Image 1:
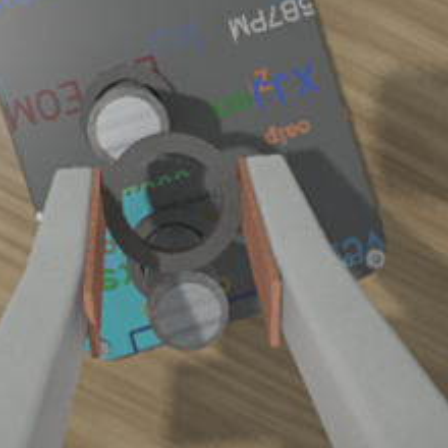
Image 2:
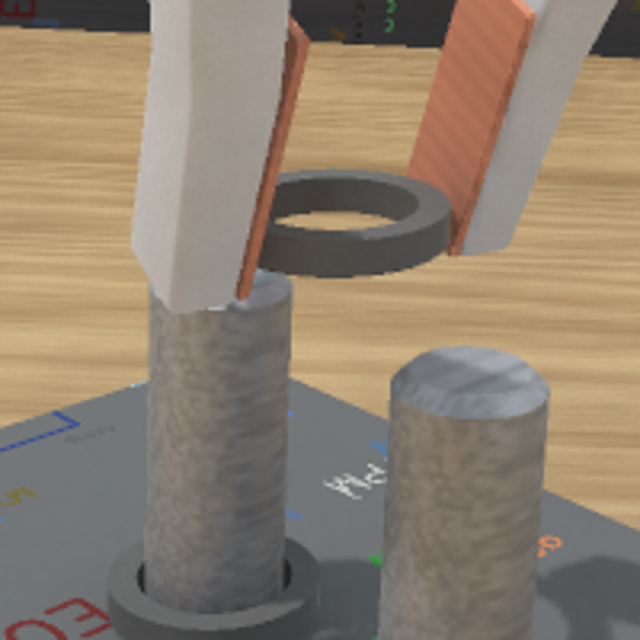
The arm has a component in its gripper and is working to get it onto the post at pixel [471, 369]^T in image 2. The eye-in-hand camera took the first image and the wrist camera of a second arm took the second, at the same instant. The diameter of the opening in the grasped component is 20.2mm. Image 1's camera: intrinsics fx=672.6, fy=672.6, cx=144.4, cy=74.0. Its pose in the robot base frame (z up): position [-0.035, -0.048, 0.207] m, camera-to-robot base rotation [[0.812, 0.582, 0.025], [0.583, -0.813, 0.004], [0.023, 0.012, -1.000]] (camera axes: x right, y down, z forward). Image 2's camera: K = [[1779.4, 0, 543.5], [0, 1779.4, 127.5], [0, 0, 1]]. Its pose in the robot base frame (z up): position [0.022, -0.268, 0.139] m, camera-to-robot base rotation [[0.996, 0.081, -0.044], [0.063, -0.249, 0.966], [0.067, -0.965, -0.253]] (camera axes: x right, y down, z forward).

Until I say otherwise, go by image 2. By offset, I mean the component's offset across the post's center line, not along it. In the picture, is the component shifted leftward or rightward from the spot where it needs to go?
It's shifted leftward.
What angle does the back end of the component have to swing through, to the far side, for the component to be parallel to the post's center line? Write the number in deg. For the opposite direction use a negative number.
+1
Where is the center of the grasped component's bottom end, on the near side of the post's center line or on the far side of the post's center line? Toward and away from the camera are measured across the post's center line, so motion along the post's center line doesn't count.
Far side
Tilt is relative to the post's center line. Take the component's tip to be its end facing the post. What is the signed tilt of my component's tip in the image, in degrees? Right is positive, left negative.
2°
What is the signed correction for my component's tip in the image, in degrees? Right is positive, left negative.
-2°
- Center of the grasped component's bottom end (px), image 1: (171, 198)
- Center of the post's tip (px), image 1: (188, 314)
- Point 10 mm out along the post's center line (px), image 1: (193, 333)
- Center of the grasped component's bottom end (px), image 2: (335, 238)
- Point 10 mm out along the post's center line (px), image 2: (476, 284)
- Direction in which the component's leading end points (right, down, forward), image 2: [-0.04, 0.96, 0.27]
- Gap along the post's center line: 7.4 mm
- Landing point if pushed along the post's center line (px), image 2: (333, 296)
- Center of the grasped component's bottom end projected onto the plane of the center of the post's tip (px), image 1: (169, 192)
